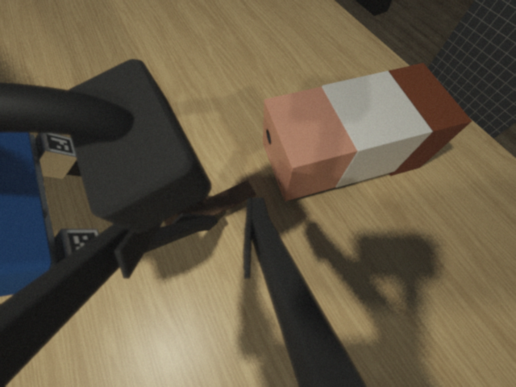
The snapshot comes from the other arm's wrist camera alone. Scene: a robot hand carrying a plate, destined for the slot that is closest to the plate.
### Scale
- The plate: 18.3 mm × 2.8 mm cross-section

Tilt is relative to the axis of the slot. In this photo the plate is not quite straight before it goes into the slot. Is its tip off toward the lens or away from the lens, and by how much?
Away from the lens, 6.8°

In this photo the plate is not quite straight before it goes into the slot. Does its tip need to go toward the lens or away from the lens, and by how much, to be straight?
Toward the lens, 6.8°

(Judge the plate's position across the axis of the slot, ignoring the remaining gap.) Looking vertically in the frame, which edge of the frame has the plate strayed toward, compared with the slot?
The bottom edge

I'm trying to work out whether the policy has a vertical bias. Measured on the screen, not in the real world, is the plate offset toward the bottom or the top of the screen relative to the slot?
Bottom

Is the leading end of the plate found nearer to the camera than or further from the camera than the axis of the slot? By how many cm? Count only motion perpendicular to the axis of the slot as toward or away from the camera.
Can't tell exactly from this view: probably between 1.8 cm nearer and 0.1 cm further. I'd look again from closer, or from another side.
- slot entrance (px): (277, 176)
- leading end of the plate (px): (251, 187)
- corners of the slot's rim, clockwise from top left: (274, 166), (280, 183), (280, 186), (273, 169)
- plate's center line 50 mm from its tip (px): (204, 210)
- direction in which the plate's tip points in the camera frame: [0.88, -0.42, 0.23]
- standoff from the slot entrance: 2.7 cm
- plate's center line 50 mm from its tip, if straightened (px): (201, 201)
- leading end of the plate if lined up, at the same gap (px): (250, 183)
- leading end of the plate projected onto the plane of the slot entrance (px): (278, 180)
